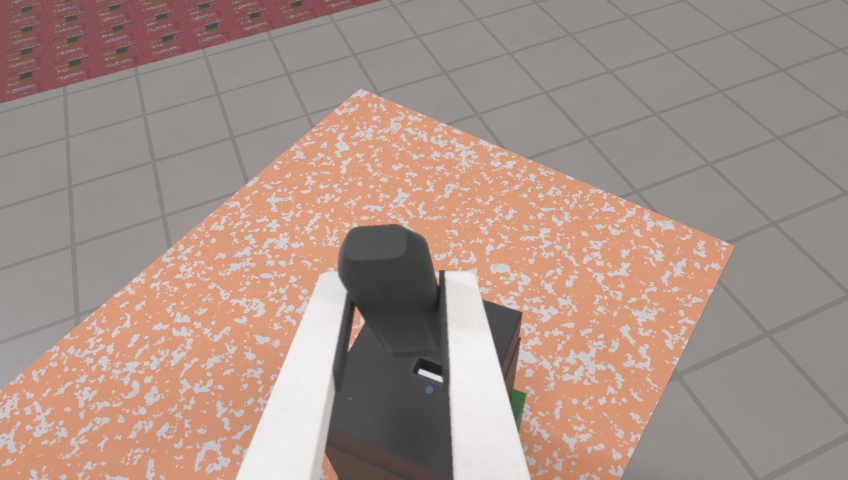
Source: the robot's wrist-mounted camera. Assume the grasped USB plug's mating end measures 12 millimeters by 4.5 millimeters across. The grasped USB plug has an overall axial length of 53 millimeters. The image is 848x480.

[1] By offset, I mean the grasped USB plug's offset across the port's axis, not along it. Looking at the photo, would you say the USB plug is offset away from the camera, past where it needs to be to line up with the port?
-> No

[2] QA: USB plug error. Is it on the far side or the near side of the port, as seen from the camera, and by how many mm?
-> Near side, 2 mm

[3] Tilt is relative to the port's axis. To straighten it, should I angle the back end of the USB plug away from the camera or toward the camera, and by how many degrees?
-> Away from the camera, 10 degrees

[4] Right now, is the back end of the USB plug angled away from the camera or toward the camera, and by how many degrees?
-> Toward the camera, 10 degrees

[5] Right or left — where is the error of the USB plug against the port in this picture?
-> Left

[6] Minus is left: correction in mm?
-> 4 mm

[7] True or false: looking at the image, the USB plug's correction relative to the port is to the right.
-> True

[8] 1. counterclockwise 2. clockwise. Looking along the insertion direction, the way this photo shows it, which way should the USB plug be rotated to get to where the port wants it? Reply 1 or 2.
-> 2

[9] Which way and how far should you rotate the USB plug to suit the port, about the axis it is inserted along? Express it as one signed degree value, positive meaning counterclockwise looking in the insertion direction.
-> -23°

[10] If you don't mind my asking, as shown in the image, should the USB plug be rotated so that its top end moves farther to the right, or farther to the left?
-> Its top end should move 5° farther to the right.

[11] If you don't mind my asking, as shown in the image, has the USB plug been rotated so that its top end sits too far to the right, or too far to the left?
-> Its top end sits 5° too far to the left.
